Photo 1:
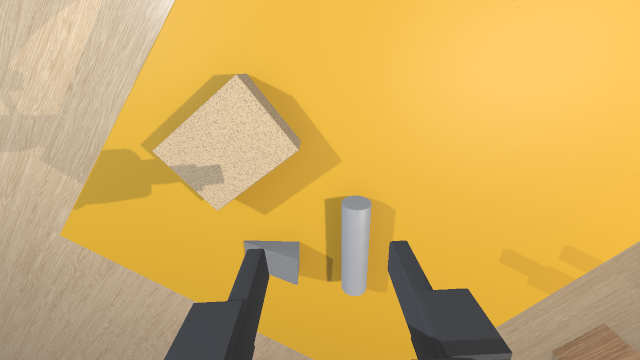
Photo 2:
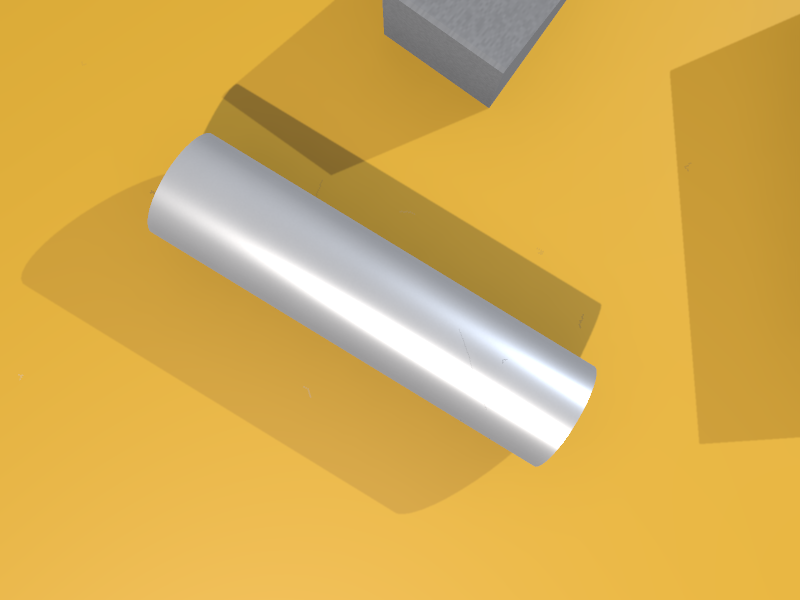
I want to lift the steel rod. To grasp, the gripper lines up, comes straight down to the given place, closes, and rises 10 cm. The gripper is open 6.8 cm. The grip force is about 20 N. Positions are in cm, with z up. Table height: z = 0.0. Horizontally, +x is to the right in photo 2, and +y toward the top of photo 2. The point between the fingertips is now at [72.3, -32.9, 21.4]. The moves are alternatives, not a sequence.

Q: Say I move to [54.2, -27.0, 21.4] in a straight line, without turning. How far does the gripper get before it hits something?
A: All the way

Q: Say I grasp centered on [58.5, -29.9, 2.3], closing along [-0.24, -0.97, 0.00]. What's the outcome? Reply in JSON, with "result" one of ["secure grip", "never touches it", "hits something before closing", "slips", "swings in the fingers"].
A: {"result": "slips"}

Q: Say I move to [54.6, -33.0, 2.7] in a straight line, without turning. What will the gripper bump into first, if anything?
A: The steel rod

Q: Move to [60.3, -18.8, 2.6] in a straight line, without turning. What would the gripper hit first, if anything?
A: Nothing
